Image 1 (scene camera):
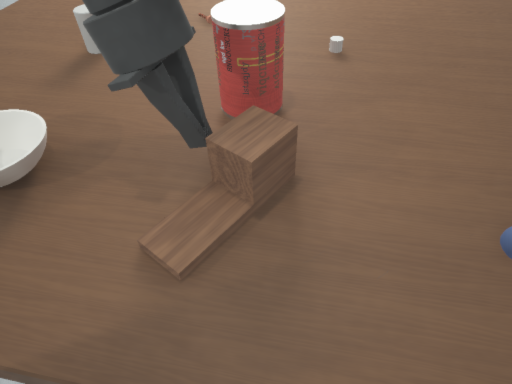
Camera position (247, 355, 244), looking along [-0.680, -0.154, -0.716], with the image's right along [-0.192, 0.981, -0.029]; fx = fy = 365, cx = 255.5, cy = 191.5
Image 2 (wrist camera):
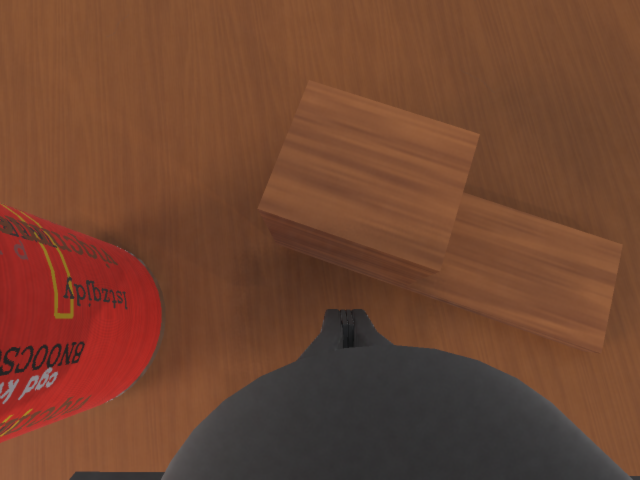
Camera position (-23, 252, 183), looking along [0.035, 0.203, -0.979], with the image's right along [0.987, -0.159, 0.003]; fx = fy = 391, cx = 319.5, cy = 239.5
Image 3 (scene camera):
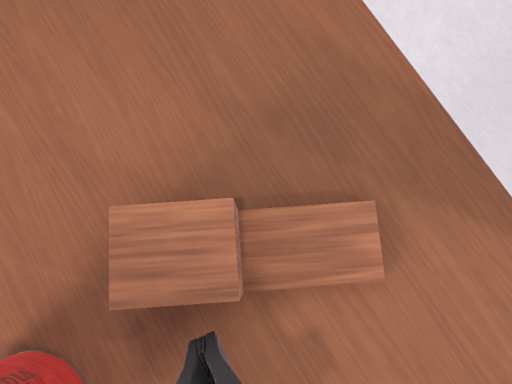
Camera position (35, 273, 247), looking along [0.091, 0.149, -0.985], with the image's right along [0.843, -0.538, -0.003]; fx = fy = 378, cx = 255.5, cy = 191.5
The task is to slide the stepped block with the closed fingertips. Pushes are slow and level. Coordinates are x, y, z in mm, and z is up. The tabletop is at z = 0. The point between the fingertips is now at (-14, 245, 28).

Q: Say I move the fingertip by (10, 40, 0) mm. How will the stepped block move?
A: It slides, and turns clockwise by about 15° (seen from above).

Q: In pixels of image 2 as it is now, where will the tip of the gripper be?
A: (352, 233)
